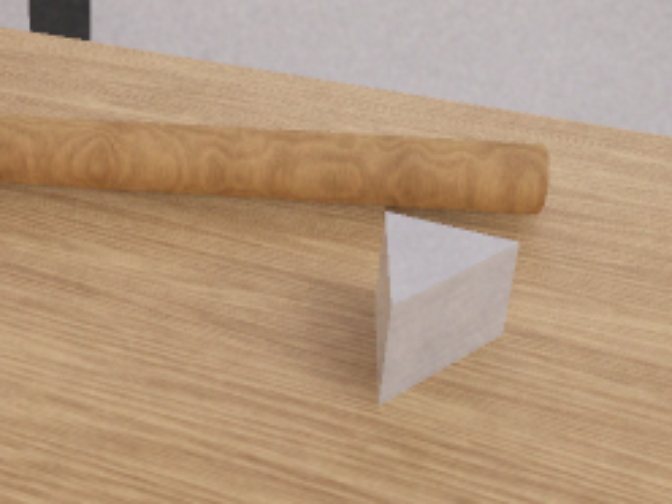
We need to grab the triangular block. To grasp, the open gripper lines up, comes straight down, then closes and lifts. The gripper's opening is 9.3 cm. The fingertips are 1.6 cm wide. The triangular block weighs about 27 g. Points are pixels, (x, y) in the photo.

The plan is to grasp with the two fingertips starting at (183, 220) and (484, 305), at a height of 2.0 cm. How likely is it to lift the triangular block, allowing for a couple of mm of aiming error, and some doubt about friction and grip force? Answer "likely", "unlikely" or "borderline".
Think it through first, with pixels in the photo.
Way in: clear.
The fingers overlap it by 1.0 cm from their tips.
Width at the pads: 3.2 cm
Once gripped, the pads press on it about 20° from head-on.
Weight: about 27 g
Center of mass: (425, 298), 0.3 cm horizontally from the middle of where it's gripped
The pads can hold that.
Answer: likely
